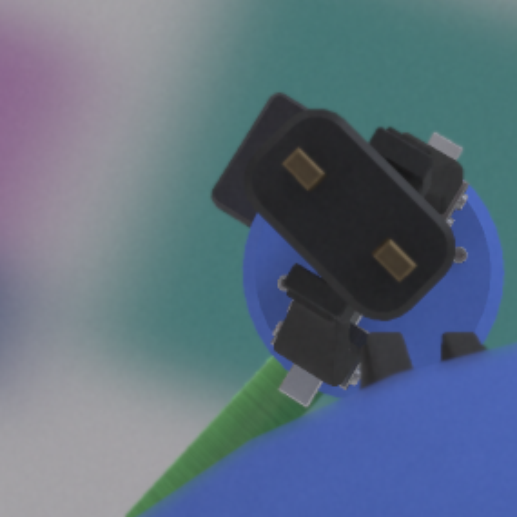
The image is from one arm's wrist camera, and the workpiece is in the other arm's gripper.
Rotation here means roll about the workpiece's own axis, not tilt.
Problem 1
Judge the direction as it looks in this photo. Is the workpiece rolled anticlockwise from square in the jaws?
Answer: No
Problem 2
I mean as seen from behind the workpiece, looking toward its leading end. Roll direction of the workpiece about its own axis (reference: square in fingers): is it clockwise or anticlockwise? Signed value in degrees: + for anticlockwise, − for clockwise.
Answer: 14
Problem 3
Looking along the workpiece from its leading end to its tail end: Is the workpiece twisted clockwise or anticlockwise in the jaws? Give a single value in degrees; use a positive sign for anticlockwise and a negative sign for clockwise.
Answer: -14
